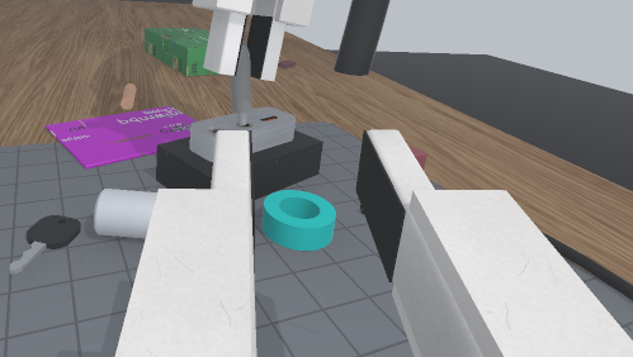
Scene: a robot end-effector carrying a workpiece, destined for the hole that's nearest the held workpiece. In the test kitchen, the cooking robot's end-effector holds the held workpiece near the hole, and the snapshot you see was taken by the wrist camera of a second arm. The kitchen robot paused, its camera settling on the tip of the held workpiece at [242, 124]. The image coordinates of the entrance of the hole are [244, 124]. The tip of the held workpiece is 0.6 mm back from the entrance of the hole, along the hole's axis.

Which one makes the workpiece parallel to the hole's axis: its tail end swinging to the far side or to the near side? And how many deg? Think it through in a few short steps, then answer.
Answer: If it were straight, the workpiece would be seen about 70° from end-on
It's seen about 60° from end-on
Its tail end leans 70 - 60 = 10° to the near side, so its tip points to the far side
Answer: far side, 10°
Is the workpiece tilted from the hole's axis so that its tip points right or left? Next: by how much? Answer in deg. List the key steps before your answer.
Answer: Tip at [242, 124]
30 mm back along its center line: [240, 79]
If it were straight, that would be at [246, 77]
The difference has a component of 6.0 px left
At about 1.69 px/mm, that's 6.0 / 1.69 = 3.6 mm
Its tail end leans asin(3.6 / 30) = 7° that way, so its tip points right
Answer: right, 7°
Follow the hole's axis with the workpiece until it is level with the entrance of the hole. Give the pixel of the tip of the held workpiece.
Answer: [242, 125]
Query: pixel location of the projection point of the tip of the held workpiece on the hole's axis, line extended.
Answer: [244, 124]
